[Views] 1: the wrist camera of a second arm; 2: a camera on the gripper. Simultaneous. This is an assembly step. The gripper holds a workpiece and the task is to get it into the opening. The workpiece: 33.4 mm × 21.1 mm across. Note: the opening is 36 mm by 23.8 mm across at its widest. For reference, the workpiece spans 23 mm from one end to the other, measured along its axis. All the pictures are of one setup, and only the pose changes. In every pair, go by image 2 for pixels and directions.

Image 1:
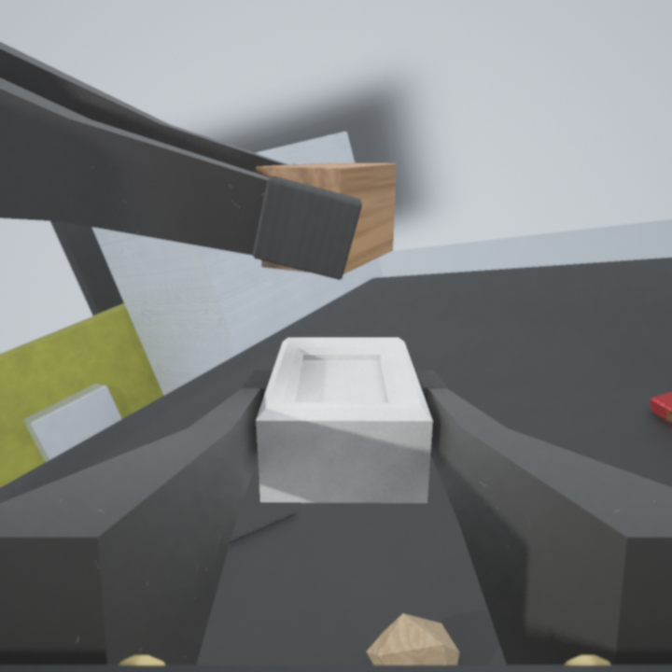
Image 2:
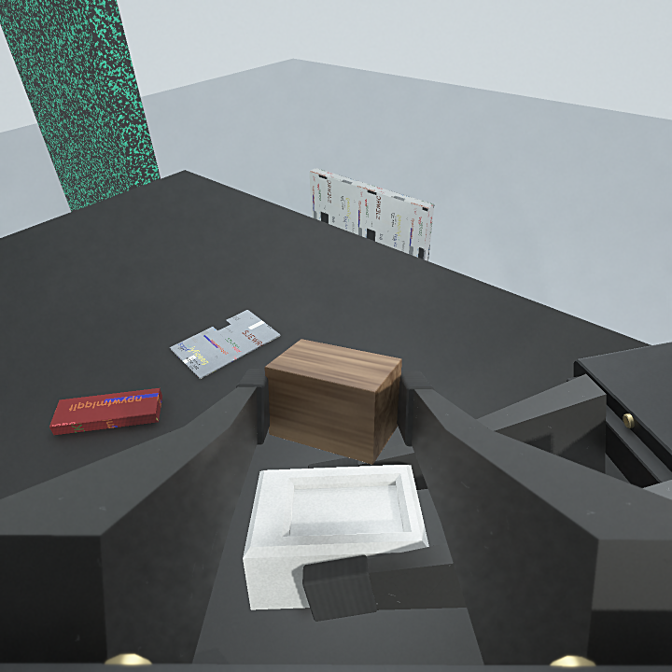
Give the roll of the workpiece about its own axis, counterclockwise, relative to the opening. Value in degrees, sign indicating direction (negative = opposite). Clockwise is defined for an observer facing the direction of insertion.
-25.9
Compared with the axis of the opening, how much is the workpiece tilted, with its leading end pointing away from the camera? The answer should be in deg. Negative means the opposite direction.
0.1
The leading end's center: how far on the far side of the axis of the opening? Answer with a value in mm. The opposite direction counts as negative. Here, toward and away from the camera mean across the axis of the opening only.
-2
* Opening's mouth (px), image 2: (345,502)
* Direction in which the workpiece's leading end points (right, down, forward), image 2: [0.00, 0.91, 0.40]

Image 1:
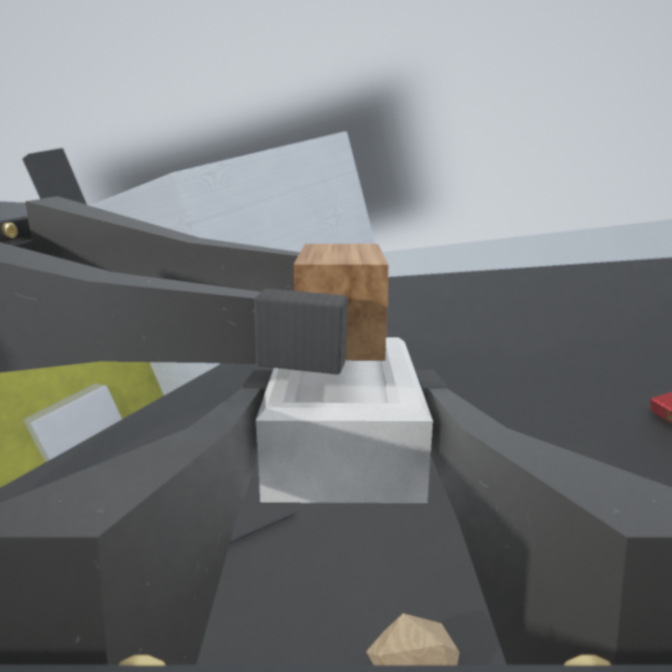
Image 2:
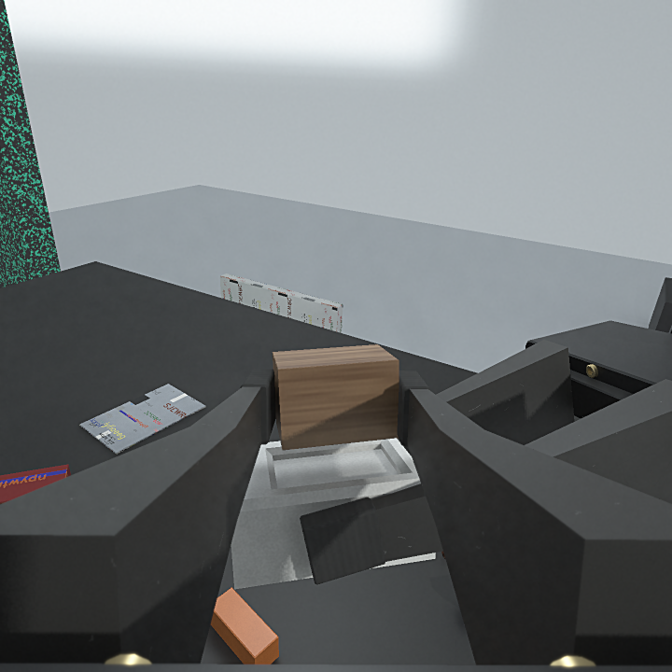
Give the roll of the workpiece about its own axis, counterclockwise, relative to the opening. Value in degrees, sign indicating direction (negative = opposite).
0.0
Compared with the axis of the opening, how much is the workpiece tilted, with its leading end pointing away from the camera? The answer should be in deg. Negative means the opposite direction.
0.0
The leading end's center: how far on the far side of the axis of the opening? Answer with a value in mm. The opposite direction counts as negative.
0
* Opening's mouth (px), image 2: (334,459)
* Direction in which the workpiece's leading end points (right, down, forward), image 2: [0.03, 0.98, 0.20]
